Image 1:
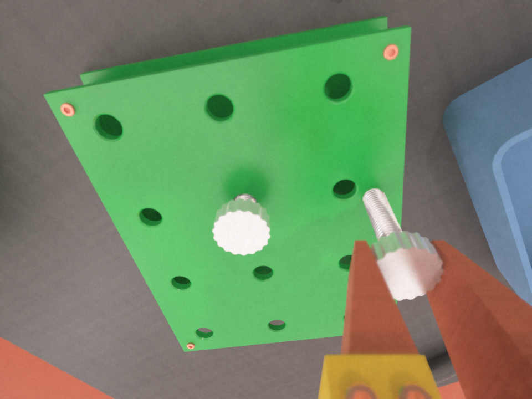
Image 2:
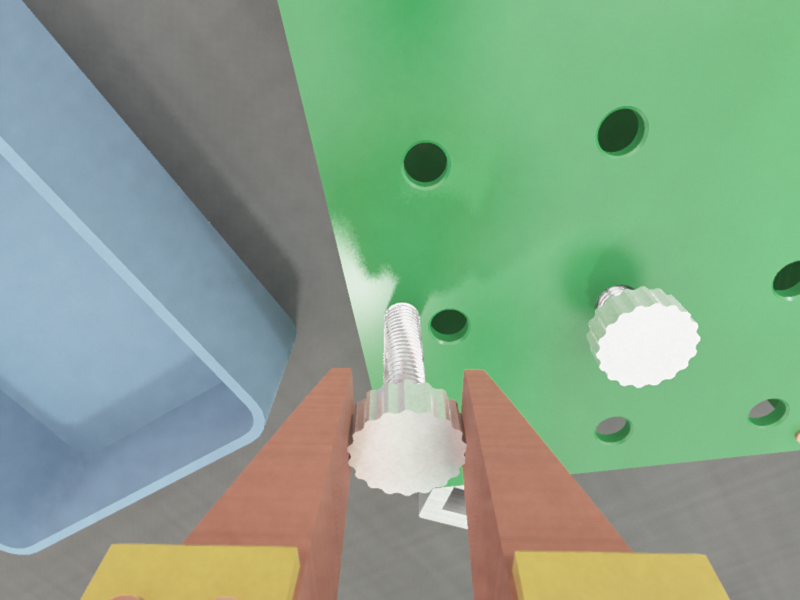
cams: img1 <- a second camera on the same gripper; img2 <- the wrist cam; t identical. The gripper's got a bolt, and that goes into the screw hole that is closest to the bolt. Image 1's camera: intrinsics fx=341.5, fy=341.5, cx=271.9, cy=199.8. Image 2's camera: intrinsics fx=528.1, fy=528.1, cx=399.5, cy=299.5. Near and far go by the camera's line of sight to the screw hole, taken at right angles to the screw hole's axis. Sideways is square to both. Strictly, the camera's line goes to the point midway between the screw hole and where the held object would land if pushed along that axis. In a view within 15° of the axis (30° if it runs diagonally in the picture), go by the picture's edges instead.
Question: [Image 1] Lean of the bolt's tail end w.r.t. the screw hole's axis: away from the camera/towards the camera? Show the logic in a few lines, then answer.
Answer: If it were straight, the bolt would be seen about 37° from end-on
It's seen about 34° from end-on
Its tail end leans 37 - 34 = 3° towards the camera, so its tip points away from the camera
Answer: towards
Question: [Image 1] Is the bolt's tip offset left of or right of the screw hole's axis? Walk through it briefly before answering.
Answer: Tip at [373, 197], screw hole at [344, 190]
Gap along the axis ≈ 0.4 mm
Pushed straight in, it lands at [373, 196]
Its miss has a component of 24.3 px right
Scale that way ≈ 2.81 px/mm
Offset = 24.3 / 2.81 = 8.6 mm
Answer: right
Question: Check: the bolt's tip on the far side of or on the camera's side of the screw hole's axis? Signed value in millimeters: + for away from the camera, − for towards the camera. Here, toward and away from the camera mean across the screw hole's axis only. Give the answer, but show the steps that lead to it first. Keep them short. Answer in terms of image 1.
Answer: Image 1: tip at [373, 197], screw hole at [344, 190]
Image 2: tip at [401, 316], screw hole at [449, 327]
Let g be the gap along the axis, d the offset away from image 1's camera, and s the offset to the right in image 1
s ≈ 8.6 mm
In image 1 it looks 5.6 mm out along the axis: 0.57 g + 0.82 d - 0.05 s = 5.6
In image 2 it looks -3.5 mm out along the axis: 0.52 g - 0.82 d + 0.24 s = -3.5
Solving: g = 0.4 mm, d = 7.1 mm
Answer: 7.1
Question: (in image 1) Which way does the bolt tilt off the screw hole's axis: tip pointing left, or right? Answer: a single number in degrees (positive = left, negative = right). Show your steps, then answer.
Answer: Tip at [373, 197]
30 mm back along its center line: [395, 250]
If it were straight, that would be at [398, 253]
The difference has a component of 1.6 px left
At about 3.55 px/mm, that's 1.6 / 3.55 = 0.5 mm
Its tail end leans asin(0.5 / 30) = 1° that way, so its tip points right
Answer: -1
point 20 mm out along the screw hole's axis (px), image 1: [356, 224]
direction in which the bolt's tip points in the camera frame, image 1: [0.04, -0.52, 0.85]
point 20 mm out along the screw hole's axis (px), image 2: [455, 380]
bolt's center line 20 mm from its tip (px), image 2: [404, 373]
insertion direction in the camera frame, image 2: [0.02, -0.48, 0.88]
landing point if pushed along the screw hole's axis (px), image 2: [401, 316]
